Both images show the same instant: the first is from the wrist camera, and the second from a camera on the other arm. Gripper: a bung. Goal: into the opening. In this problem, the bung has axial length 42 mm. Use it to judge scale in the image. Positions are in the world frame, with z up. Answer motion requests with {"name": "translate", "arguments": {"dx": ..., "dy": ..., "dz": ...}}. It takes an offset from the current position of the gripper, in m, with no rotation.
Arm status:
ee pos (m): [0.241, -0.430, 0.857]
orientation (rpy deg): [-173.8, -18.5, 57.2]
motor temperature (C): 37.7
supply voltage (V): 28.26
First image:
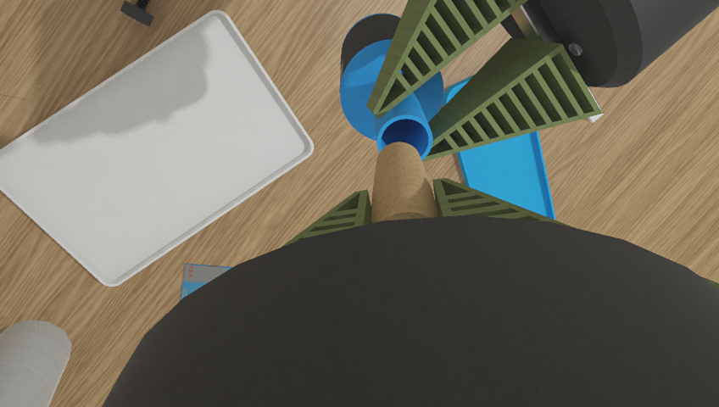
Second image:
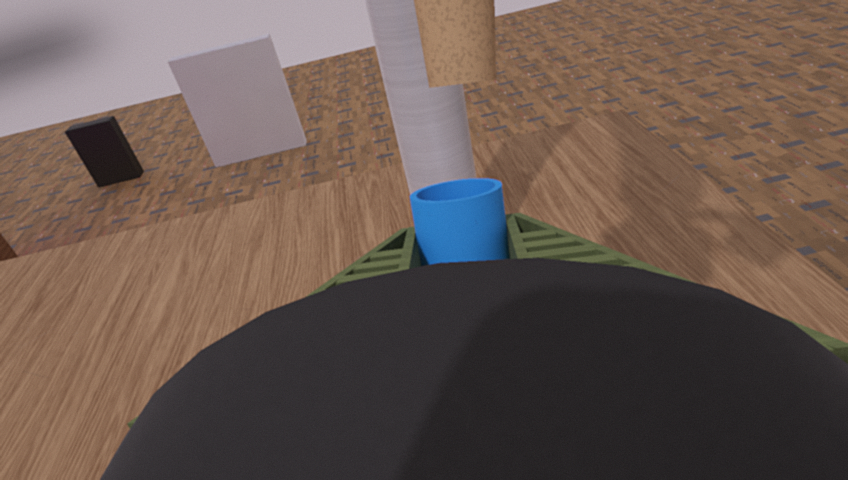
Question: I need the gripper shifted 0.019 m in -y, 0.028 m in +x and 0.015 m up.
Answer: {"name": "translate", "arguments": {"dx": 0.028, "dy": -0.019, "dz": 0.015}}
